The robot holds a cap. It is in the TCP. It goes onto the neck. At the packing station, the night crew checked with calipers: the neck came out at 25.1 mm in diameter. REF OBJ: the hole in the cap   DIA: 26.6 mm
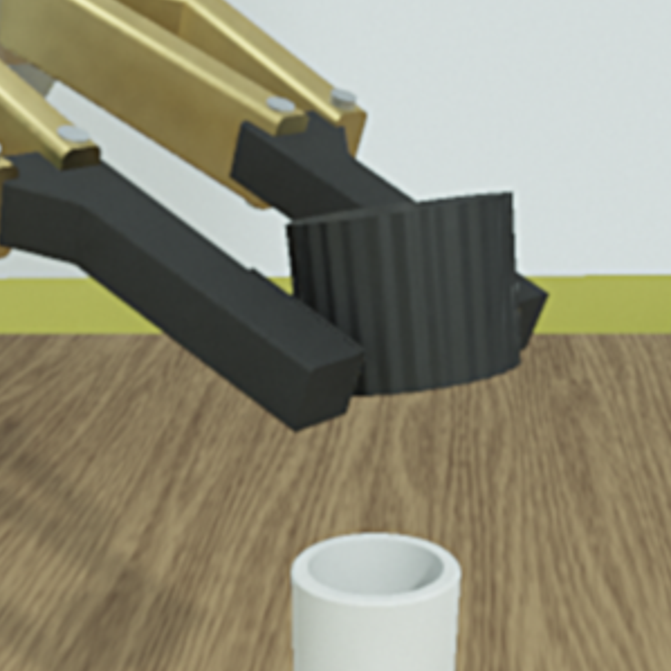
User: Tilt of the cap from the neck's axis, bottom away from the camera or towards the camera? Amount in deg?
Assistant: towards, 7°
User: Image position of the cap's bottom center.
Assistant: [410, 374]
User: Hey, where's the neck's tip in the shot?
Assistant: [375, 566]
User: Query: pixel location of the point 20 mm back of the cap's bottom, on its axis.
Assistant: [398, 220]
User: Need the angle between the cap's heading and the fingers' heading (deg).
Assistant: 59°
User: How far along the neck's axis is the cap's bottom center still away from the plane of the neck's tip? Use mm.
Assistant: 28.6 mm
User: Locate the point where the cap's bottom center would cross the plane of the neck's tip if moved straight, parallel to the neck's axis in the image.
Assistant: [404, 563]
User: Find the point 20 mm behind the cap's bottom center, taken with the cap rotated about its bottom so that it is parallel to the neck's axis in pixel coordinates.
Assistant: [415, 221]
